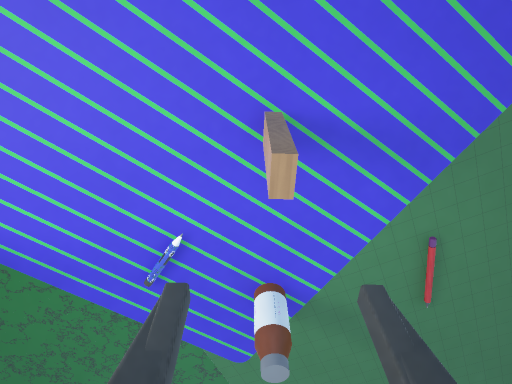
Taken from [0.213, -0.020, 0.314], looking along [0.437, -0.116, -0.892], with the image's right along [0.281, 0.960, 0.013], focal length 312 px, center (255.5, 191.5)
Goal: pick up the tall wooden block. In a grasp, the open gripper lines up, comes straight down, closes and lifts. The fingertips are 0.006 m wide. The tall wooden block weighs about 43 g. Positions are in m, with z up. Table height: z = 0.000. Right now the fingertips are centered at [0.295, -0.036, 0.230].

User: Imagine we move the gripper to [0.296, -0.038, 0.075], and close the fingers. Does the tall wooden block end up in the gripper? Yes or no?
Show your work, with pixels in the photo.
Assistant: Open fingertips: [222, 150] and [297, 151]
Their height above the table: 0.075 m
Way in: clear.
The fingers overlap it by 0.048 m from their tips.
Width at the pads: 0.023 m
Once gripped, the pads press on it head-on.
Weight: about 43 g
Center of mass: [276, 147], 0.001 m horizontally from the middle of where it's gripped
The pads can hold that.
Answer: Yes

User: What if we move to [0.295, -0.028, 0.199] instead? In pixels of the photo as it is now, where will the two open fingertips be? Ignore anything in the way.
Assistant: [219, 235] and [354, 237]

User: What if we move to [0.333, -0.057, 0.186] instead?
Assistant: [194, 289] and [305, 290]
